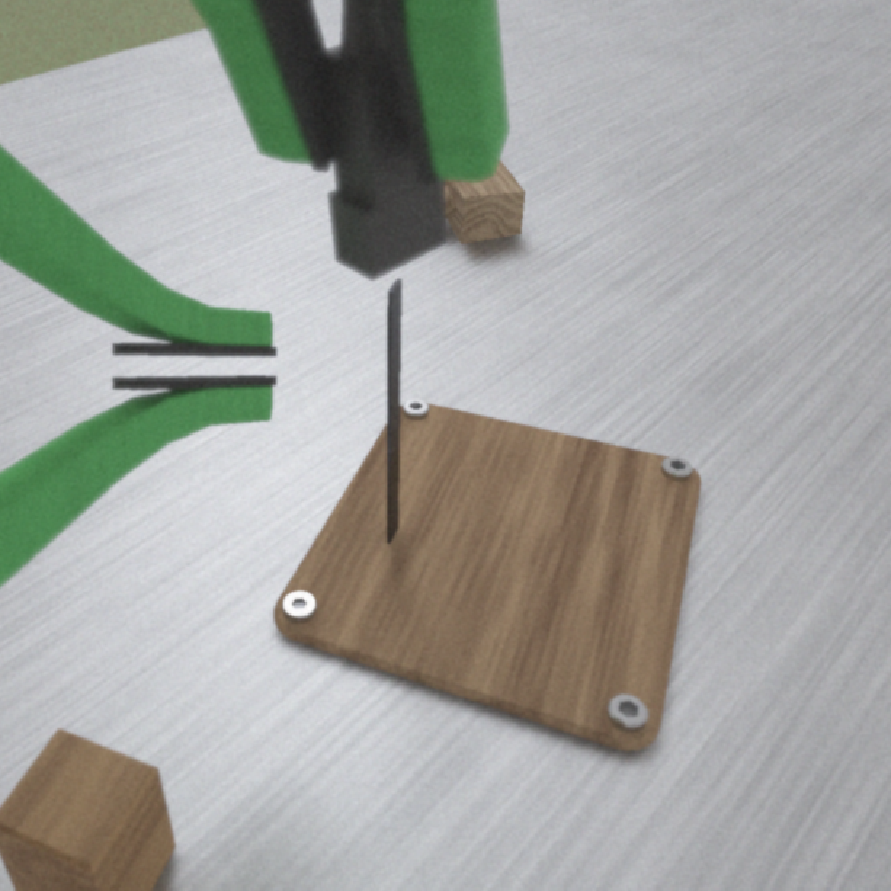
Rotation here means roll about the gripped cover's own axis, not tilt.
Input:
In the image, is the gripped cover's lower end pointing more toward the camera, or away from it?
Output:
away
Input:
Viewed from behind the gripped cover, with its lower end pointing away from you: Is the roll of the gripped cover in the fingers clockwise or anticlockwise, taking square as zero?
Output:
clockwise
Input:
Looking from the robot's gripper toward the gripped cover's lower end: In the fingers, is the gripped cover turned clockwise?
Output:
yes
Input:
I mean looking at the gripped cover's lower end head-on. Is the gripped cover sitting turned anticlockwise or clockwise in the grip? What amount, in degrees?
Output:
29° anticlockwise
